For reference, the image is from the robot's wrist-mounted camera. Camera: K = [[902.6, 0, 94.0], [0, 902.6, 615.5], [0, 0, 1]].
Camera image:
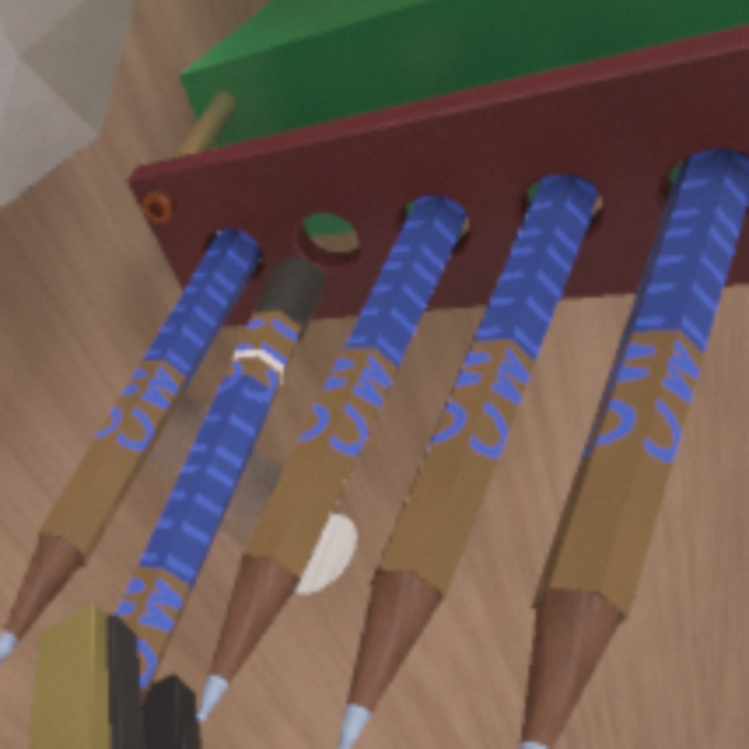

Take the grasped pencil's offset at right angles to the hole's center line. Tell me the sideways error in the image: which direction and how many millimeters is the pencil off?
Left, 1 mm
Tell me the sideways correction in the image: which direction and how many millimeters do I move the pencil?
Right, 1 mm
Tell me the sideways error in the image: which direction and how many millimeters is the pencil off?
Left, 1 mm
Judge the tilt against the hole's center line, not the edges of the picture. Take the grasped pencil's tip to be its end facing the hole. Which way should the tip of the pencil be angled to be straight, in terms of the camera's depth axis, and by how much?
Away from the camera, 3°
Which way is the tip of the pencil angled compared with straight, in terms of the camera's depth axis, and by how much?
Toward the camera, 3°
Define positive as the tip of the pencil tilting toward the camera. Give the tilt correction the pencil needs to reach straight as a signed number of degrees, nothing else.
-3
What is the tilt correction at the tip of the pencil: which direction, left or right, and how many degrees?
Right, 4°
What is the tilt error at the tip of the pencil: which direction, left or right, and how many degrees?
Left, 4°
